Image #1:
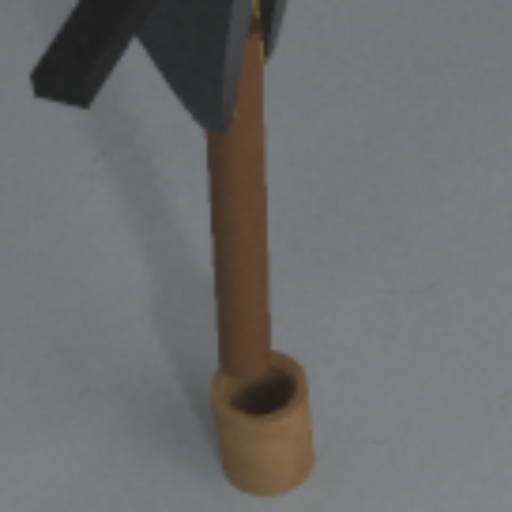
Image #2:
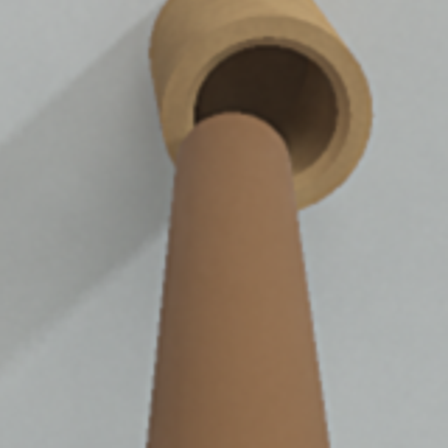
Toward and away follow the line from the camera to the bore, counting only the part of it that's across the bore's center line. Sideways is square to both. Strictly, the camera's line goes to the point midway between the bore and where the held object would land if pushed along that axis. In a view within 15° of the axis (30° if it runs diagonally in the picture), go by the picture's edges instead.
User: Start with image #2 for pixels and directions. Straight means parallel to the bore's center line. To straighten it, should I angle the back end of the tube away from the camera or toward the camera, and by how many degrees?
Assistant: Away from the camera, 3 degrees
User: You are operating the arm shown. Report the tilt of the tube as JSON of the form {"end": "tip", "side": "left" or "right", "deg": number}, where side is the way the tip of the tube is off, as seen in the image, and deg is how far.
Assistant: {"end": "tip", "side": "right", "deg": 5}
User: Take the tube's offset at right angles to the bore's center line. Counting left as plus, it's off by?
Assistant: 5.5 mm
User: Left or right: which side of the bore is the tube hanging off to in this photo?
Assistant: left
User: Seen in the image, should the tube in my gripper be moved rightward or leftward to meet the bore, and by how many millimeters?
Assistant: Rightward, 5.5 mm
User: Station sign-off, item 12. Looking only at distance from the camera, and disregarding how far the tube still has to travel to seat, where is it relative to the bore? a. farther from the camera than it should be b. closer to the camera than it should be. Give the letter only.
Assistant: a
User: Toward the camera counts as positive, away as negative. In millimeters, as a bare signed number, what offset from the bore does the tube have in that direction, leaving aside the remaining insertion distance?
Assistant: -3.2
